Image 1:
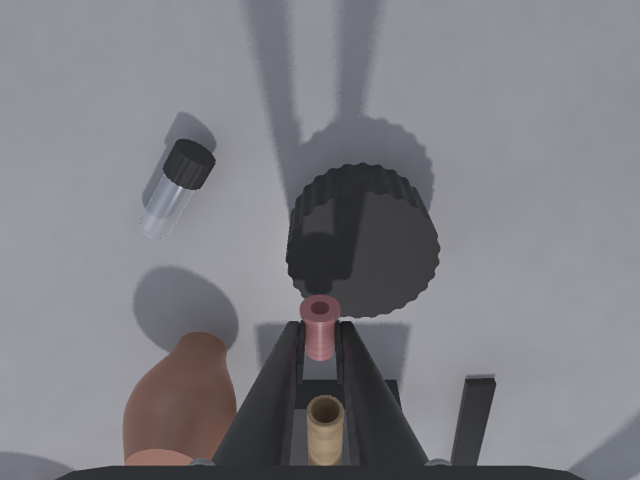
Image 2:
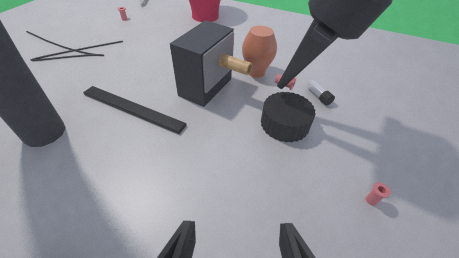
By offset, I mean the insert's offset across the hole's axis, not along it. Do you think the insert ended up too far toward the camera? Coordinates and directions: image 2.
No
